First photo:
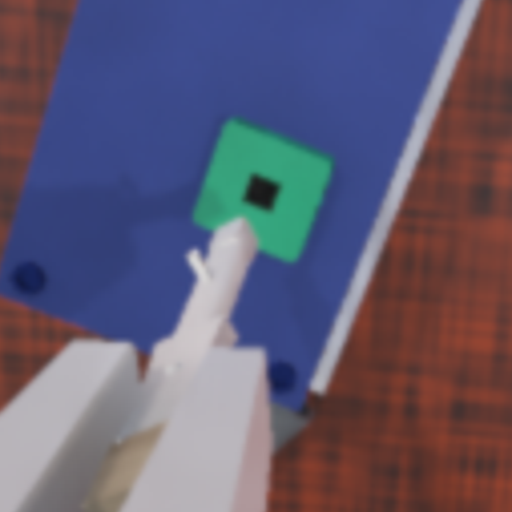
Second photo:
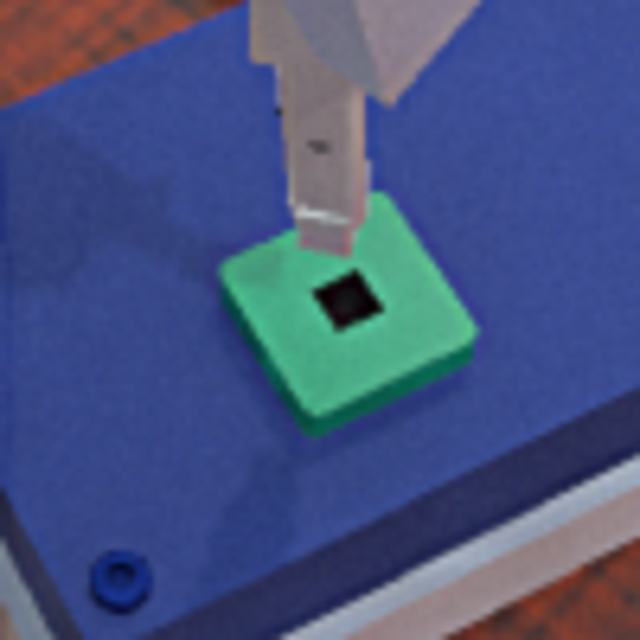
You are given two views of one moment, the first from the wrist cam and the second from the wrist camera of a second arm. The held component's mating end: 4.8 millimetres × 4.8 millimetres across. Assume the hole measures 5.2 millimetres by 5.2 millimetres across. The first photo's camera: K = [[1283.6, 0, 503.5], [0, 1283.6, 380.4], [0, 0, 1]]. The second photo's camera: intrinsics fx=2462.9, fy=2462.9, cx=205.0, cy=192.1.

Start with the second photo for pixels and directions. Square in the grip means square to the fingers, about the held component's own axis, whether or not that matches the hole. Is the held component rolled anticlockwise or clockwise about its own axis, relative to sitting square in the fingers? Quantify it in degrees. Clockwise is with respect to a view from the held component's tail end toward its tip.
Hard to tell from this view: somewhere between 0° and 34° anticlockwise. A closer look or another angle would help.
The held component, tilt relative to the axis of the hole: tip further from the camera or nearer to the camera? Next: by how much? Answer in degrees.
Further, 9°
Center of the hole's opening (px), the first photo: [261, 192]
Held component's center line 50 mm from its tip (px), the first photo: [178, 385]
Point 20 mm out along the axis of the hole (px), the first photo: [237, 219]
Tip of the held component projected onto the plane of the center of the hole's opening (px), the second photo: [322, 317]
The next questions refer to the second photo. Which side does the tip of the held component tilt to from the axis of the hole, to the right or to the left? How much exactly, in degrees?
Right, 3°
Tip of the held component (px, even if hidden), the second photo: [330, 234]
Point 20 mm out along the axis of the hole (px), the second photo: [359, 194]
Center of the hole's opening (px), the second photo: [347, 300]
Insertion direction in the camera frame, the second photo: [0.00, 0.53, 0.85]
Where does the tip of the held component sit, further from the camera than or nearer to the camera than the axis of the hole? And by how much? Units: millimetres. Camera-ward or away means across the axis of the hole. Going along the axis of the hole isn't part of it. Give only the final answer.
Nearer, 2 mm
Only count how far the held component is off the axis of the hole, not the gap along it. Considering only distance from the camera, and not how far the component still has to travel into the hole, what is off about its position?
It is too close to the camera
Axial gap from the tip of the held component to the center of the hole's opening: 16 mm
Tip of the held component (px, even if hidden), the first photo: [239, 232]
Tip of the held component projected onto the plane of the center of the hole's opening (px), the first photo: [258, 210]
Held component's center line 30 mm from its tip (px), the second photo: [321, 95]
